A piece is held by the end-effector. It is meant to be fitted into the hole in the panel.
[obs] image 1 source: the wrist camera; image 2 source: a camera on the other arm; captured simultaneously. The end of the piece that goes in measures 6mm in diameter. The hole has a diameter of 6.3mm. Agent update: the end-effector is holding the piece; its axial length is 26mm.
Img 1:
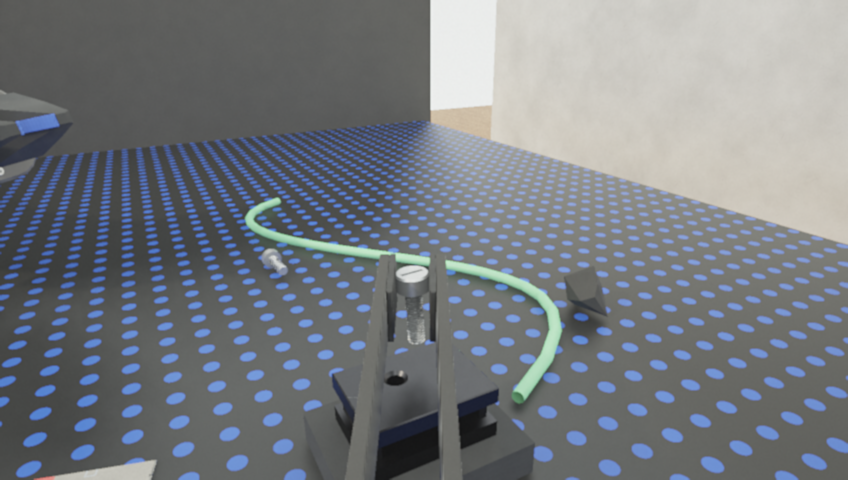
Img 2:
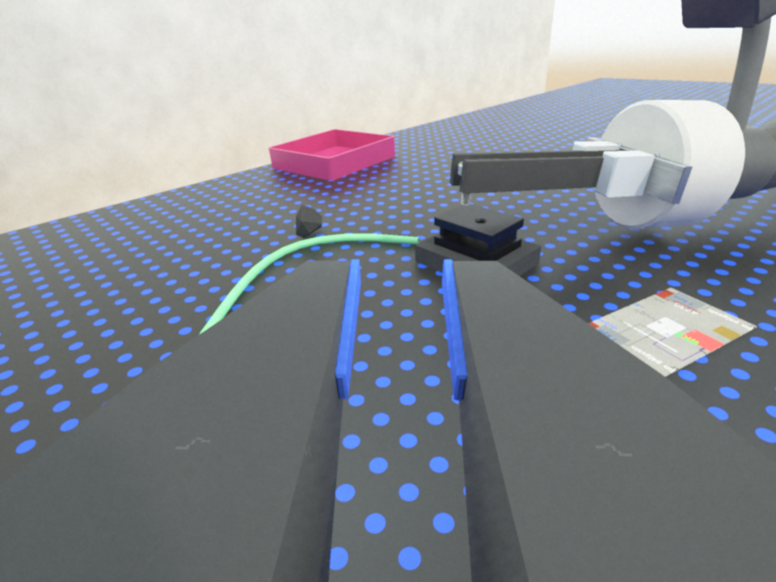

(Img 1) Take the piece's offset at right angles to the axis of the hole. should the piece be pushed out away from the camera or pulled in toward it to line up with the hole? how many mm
pulled in toward the camera, 7 mm
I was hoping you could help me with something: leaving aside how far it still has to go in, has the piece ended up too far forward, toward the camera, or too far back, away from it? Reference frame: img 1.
back
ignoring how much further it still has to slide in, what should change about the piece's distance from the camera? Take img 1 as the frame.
make it closer
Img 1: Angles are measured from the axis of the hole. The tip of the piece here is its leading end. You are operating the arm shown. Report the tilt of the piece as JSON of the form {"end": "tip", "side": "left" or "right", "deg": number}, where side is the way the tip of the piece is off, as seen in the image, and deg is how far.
{"end": "tip", "side": "right", "deg": 2.8}
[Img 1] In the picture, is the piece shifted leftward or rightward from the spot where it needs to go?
It's shifted rightward.
